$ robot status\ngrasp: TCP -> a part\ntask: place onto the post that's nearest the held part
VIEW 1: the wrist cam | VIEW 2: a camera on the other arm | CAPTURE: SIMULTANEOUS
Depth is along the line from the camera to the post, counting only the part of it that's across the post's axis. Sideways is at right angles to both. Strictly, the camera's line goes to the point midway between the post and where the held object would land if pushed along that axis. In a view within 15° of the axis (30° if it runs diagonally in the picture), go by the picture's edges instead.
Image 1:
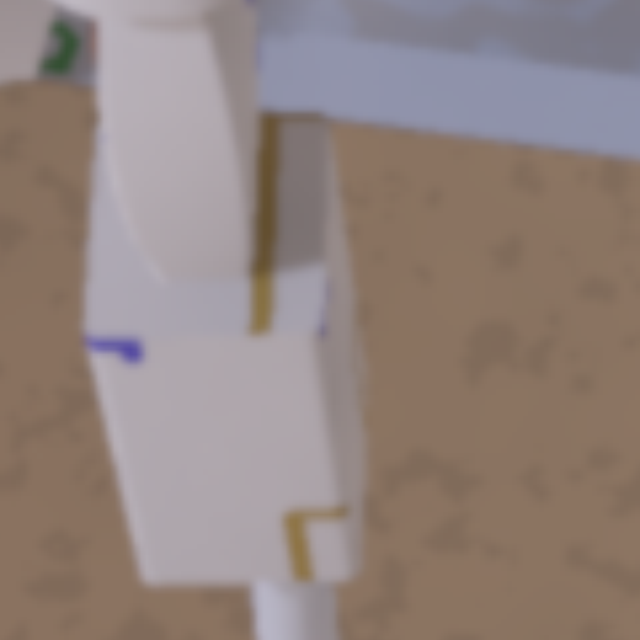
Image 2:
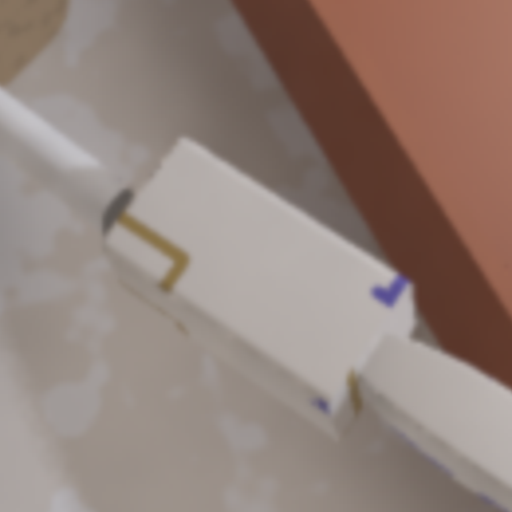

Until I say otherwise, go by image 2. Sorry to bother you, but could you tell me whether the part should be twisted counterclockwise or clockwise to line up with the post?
Clockwise
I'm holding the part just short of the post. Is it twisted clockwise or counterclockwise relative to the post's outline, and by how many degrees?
Counterclockwise, 9.6 degrees.
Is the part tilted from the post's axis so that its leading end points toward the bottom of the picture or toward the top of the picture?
Down
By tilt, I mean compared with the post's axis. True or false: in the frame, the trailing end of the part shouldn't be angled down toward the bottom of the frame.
False
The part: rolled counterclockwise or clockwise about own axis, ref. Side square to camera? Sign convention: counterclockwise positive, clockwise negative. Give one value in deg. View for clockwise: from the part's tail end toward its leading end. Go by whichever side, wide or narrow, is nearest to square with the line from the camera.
-10.3
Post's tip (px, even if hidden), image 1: (286, 501)
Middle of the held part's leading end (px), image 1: (256, 478)
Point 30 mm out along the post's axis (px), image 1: (254, 106)
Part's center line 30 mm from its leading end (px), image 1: (182, 85)
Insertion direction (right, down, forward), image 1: [0.00, 0.56, 0.83]
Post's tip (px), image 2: (117, 211)
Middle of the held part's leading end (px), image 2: (152, 214)
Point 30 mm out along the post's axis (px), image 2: (437, 456)
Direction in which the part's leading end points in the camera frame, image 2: [-0.82, -0.45, 0.35]
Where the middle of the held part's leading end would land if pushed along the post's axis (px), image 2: (128, 196)
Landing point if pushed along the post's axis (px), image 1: (258, 507)
